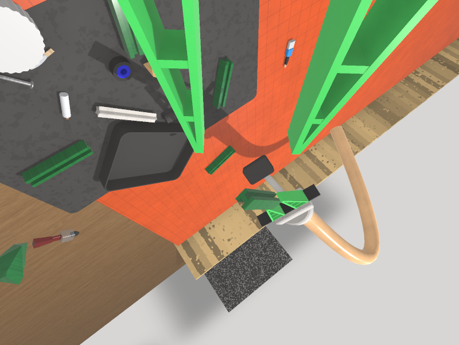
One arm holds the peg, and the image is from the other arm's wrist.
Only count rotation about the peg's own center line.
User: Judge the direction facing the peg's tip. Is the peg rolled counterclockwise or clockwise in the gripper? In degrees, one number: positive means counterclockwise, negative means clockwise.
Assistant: 12
